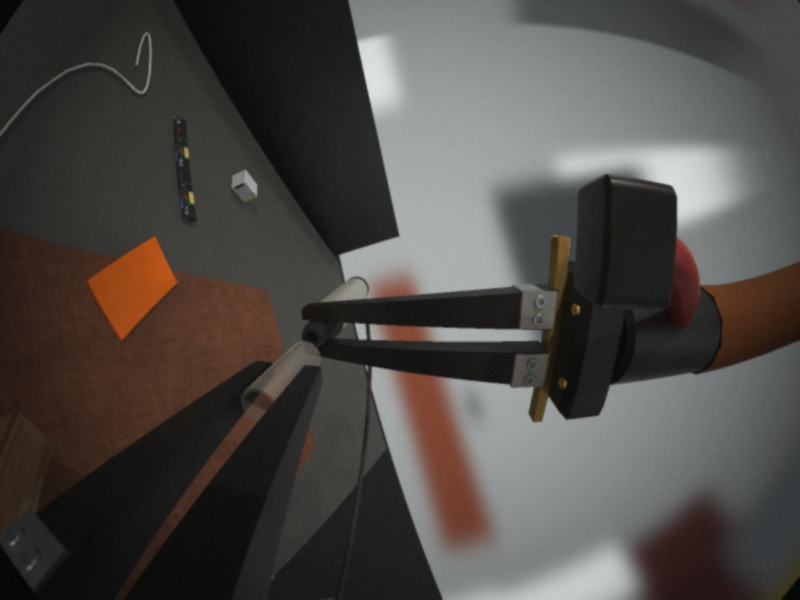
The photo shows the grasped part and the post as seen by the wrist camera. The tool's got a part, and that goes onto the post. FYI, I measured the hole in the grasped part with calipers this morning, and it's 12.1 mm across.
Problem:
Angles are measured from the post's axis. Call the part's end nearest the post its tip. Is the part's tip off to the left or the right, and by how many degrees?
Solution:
The right, 2°

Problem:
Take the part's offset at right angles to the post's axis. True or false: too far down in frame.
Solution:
True

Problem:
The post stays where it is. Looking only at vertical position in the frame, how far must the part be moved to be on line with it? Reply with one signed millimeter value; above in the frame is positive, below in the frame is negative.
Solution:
+7.7 mm

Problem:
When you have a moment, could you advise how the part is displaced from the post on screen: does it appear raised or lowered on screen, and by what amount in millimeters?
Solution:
Lowered, 7.7 mm

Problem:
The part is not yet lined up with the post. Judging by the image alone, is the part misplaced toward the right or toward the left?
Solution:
Toward the left
